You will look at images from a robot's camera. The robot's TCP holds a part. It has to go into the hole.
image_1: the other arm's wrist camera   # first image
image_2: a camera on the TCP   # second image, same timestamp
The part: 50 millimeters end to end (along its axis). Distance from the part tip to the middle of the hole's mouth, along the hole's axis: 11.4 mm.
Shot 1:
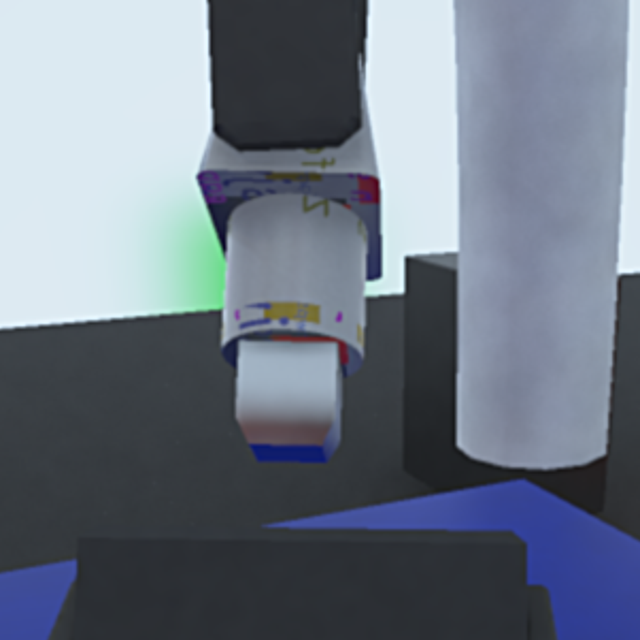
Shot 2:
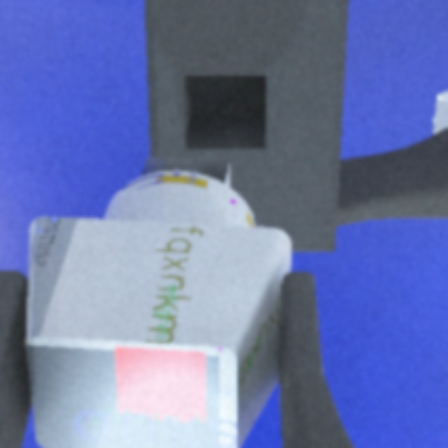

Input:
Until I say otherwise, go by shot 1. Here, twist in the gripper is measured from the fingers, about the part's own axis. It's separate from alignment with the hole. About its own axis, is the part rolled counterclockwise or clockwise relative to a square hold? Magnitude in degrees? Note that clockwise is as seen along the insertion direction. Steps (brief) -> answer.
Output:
Across its tip, its midline runs from (253, 452) to (324, 454)
Square in the fingers, that would run from (253, 452) to (324, 454)
So it's rolled about 0°
Answer: 0°
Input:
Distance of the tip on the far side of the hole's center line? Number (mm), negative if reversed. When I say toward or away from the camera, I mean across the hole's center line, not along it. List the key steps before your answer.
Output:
Shot 1: tip at (288, 453), hole at (337, 541)
Shot 2: tip at (192, 186), hole at (225, 113)
Let g be the gap along the axis, d the offset away from shot 1's camera, and s the offset to the right in shot 1
s ≈ -6.3 mm
In shot 1 it looks 10.9 mm out along the axis: 1.0 g - 0.08 d = 10.9
In shot 2 it looks -4.6 mm across the axis (right is positive): -0.99 d - 0.11 s = -4.6
Solving: g = 11.3 mm, d = 5.3 mm
Answer: 5.3
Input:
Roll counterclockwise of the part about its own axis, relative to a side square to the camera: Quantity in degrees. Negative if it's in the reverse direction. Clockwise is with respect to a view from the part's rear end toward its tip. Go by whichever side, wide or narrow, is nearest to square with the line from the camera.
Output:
-6
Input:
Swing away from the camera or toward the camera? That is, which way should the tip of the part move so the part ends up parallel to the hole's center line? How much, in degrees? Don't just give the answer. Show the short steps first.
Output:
Tip at (288, 453)
30 mm back along its center line: (298, 231)
If it were straight, that would be at (294, 223)
The difference has a component of 7.2 px away from the camera
At about 2.77 px/mm, that's 7.2 / 2.77 = 2.6 mm
Its rear end leans asin(2.6 / 30) = 5° that way, so its tip points toward the camera
Answer: away, 5°
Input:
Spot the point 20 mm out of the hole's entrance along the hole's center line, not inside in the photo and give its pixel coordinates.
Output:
(341, 378)
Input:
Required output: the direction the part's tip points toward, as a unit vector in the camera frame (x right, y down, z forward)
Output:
[-0.02, 0.98, -0.19]
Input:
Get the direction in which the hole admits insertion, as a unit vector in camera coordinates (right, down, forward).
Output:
[-0.01, 0.99, -0.11]
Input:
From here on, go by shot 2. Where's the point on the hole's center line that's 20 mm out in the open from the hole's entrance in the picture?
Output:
(223, 174)
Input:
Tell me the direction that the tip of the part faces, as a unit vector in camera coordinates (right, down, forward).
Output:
[0.09, -0.47, 0.88]
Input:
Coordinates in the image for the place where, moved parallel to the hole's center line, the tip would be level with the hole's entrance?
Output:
(194, 151)
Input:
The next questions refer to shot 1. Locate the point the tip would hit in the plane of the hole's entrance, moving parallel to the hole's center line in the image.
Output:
(286, 543)
